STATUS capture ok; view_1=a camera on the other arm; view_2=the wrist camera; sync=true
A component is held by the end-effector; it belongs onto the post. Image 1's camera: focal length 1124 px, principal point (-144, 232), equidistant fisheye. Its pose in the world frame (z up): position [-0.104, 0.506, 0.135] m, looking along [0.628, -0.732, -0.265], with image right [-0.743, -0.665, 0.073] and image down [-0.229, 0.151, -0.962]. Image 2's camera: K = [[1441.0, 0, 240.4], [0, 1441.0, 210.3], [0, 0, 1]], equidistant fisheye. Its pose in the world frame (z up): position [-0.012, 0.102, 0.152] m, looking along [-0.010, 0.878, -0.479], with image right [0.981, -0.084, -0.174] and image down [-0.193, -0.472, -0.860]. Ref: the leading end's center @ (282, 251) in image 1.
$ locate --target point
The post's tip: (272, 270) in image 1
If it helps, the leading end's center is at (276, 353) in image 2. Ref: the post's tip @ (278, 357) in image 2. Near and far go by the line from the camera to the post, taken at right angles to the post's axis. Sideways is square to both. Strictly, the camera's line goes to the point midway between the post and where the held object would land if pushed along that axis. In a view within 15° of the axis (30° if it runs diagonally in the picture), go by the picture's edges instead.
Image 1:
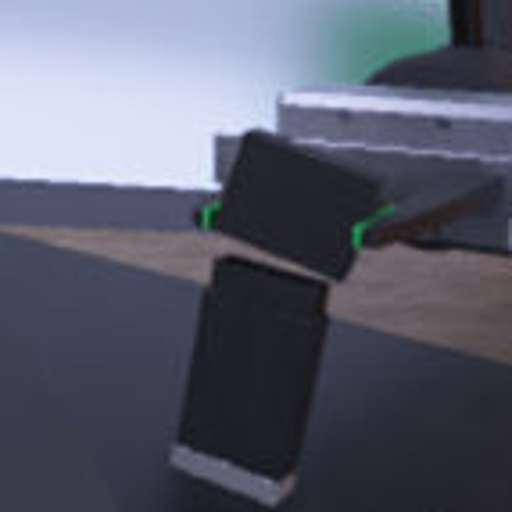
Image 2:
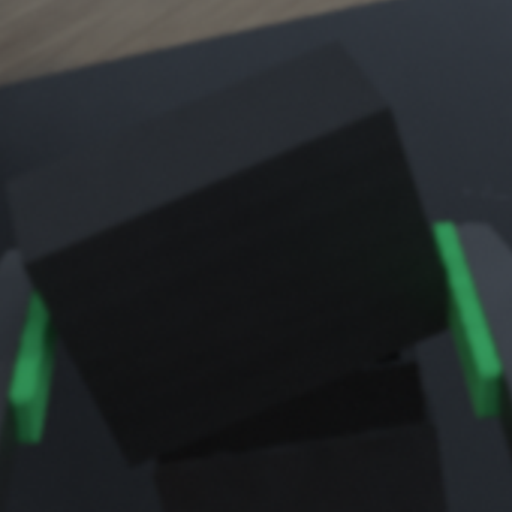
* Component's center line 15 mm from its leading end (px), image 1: (301, 198)
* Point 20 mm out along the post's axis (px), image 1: (285, 194)
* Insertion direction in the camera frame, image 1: [-0.07, 0.96, 0.26]
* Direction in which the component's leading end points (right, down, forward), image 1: [-0.23, 0.92, 0.31]
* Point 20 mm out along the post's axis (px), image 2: (247, 202)
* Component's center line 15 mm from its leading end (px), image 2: (230, 245)
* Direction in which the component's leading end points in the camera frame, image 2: [0.32, 0.79, 0.53]
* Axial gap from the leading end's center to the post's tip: 4 mm
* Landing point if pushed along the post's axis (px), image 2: (282, 384)
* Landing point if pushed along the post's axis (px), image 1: (279, 266)
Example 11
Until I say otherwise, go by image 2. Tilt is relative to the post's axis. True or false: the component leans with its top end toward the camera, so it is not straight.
True
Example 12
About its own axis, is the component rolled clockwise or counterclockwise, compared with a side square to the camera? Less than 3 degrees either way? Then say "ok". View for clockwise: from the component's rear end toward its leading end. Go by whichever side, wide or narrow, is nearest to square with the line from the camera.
ok
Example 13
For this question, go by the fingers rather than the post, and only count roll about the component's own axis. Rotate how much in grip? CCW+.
-13°
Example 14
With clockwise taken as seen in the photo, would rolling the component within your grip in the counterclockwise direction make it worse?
Yes
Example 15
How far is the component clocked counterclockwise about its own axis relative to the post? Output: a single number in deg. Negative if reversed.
12
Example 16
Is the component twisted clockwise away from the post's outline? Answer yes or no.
No
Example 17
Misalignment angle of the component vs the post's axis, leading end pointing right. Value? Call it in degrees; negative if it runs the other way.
9
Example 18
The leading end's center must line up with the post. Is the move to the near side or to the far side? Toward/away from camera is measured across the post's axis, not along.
Far side
